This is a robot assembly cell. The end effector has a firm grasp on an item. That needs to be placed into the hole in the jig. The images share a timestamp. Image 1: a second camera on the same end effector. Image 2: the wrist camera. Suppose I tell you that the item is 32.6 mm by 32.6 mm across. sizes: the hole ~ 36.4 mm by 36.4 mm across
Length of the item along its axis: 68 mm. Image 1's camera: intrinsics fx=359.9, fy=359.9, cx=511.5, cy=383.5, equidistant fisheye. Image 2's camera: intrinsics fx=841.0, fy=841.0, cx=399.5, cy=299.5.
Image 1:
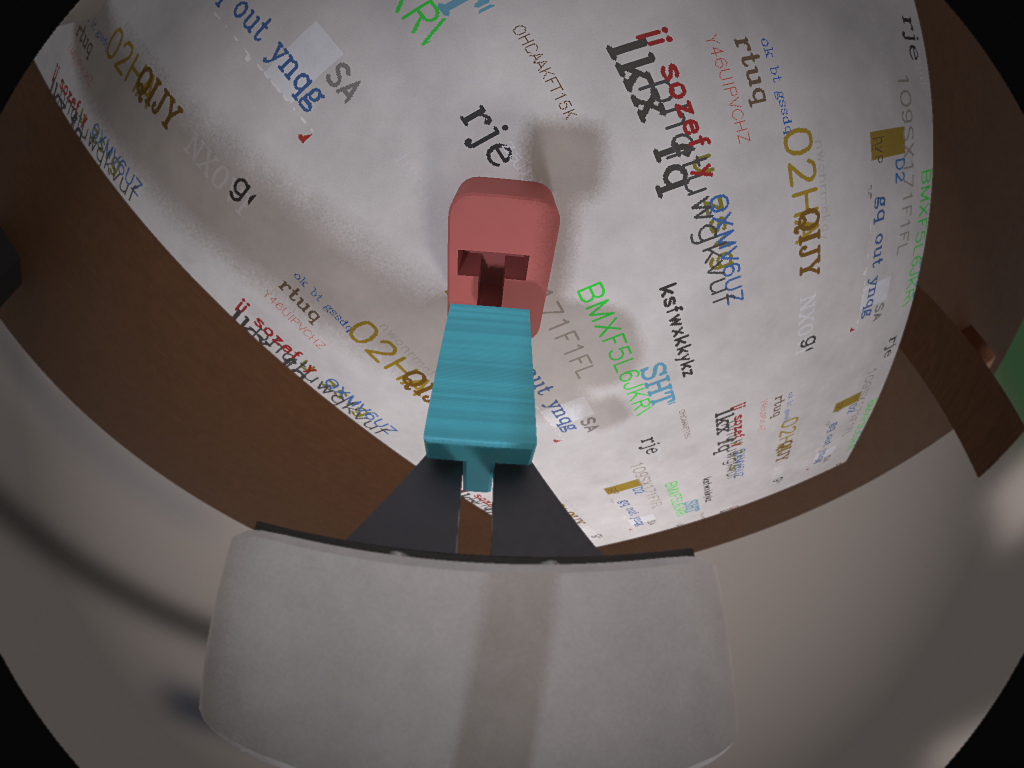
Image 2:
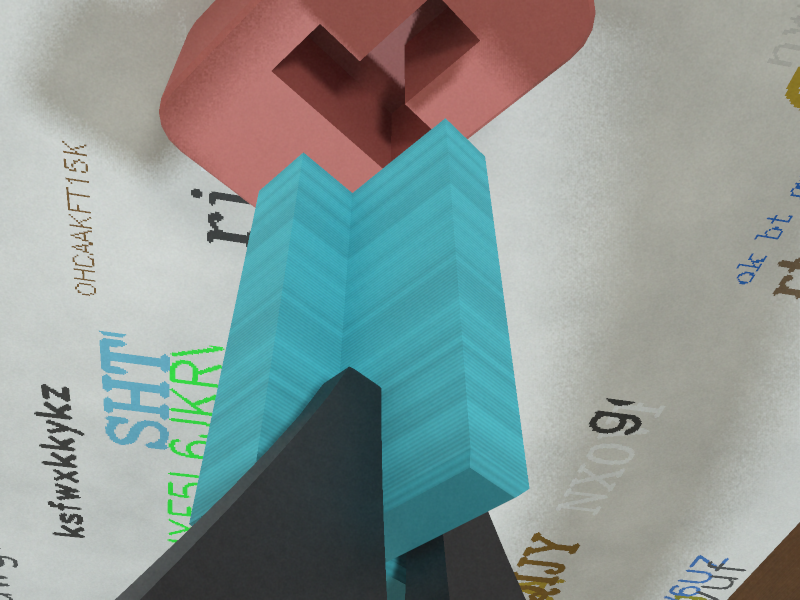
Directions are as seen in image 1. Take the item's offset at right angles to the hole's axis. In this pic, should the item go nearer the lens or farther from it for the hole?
Nearer
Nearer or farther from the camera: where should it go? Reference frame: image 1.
nearer
